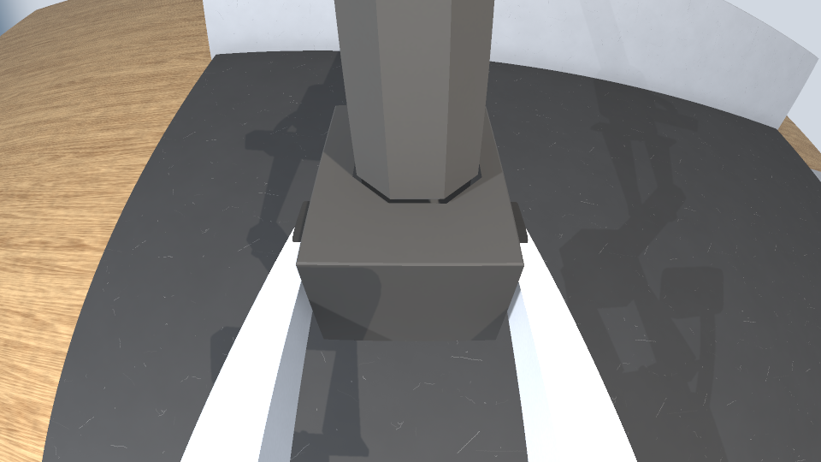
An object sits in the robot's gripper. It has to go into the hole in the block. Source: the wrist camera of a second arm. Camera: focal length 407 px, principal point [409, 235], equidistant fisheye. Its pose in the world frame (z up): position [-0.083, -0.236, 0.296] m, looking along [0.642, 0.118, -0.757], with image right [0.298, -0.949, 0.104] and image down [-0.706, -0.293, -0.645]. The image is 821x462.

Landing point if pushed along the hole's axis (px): [417, 165]
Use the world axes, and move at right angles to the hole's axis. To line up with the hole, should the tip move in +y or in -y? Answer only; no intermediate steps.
+y
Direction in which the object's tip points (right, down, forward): [0.02, 0.66, 0.75]
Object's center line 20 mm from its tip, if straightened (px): [418, 96]
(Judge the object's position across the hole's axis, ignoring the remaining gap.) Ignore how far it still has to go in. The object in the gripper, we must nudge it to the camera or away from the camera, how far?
Away from the camera, 2 mm.
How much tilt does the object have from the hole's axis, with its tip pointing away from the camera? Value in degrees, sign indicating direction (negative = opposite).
-1
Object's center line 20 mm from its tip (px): [416, 95]
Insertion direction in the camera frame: [0.00, 0.65, 0.76]
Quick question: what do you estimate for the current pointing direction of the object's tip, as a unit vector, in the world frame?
[0.02, -0.13, -0.99]
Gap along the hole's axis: 1 mm
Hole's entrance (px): [417, 159]
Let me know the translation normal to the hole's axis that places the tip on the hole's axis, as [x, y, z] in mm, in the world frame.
[2.2, 0.7, 0.0]
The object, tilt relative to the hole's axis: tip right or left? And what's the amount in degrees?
Right, 1°
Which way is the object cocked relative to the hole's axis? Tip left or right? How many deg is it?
Right, 1°
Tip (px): [417, 162]
